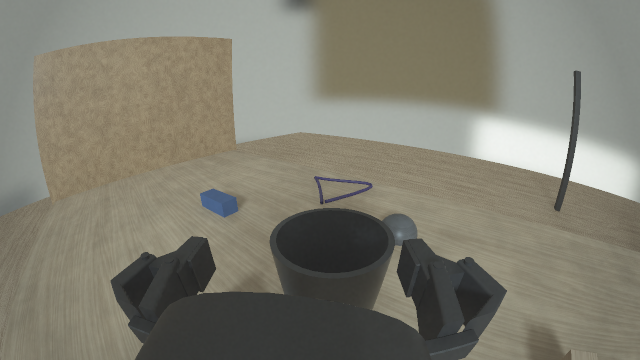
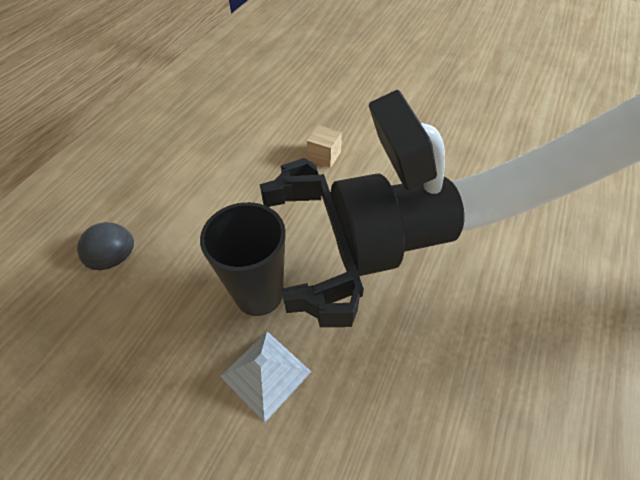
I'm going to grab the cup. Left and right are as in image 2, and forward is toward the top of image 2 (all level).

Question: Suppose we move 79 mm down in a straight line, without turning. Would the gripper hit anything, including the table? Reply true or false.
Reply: true
